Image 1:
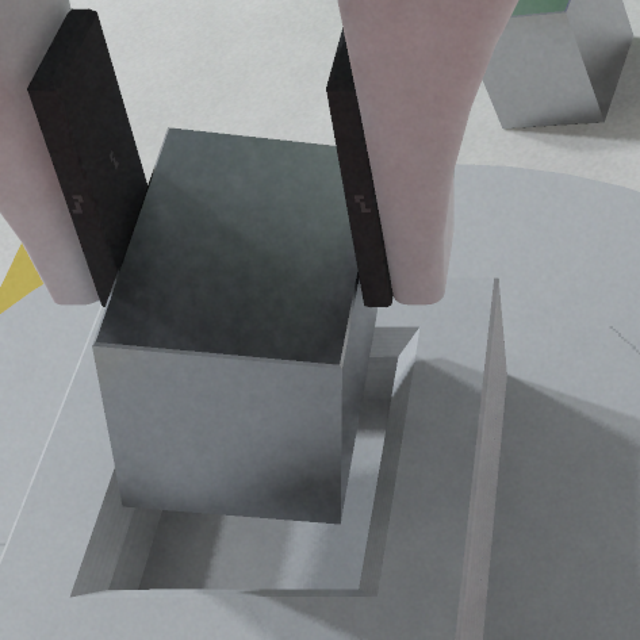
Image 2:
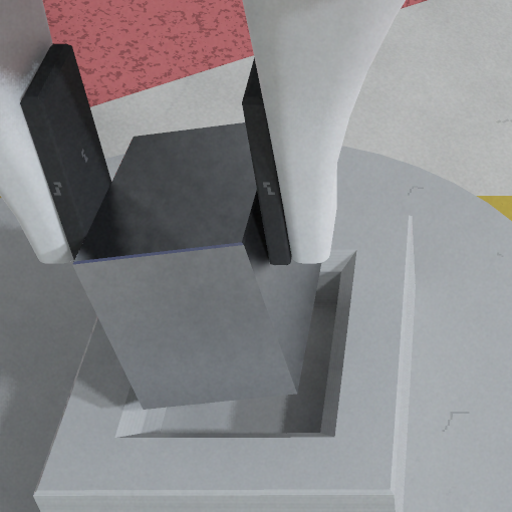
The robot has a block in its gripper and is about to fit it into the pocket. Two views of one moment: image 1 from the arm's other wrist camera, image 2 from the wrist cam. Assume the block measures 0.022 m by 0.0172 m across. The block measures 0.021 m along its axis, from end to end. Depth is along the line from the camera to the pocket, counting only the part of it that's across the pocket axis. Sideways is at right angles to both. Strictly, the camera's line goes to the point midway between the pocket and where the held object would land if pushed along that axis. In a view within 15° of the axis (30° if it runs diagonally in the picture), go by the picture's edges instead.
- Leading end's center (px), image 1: (259, 403)
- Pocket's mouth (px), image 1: (260, 449)
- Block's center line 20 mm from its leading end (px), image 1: (250, 251)
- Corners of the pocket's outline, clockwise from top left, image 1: (179, 342), (396, 342), (355, 574), (102, 575)
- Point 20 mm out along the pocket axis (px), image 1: (217, 285)
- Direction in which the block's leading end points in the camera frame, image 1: [-0.16, 0.70, 0.69]
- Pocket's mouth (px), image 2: (246, 335)
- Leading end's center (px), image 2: (239, 330)
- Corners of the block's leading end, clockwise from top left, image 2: (189, 275), (322, 259), (297, 395), (143, 410)
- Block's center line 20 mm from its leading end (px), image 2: (187, 195)
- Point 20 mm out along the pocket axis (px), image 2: (221, 214)
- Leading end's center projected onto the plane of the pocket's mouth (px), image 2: (243, 349)
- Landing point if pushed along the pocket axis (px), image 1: (265, 429)
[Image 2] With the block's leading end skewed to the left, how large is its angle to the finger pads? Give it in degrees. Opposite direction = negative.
-9
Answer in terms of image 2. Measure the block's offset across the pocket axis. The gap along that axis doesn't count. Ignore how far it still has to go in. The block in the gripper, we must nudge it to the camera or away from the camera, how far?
Away from the camera, 2.1 mm.
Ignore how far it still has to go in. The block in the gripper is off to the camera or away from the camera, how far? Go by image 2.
To the camera, 2.1 mm.
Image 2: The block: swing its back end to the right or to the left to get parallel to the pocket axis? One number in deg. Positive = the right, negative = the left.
7
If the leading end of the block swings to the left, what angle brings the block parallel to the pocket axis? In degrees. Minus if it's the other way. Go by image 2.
7
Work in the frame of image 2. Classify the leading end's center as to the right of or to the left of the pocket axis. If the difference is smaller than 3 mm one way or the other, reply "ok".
ok
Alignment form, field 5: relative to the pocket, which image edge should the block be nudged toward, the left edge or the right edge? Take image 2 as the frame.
Right edge
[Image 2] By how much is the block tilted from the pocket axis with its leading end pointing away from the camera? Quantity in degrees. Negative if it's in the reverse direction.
-7
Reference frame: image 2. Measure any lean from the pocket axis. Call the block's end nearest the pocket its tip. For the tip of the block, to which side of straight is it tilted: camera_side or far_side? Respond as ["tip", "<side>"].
["tip", "camera_side"]
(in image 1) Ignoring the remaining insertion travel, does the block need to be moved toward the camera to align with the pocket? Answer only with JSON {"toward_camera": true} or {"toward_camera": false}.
{"toward_camera": true}
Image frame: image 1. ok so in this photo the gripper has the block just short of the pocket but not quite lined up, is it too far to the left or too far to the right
too far to the right
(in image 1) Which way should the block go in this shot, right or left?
It should go left.
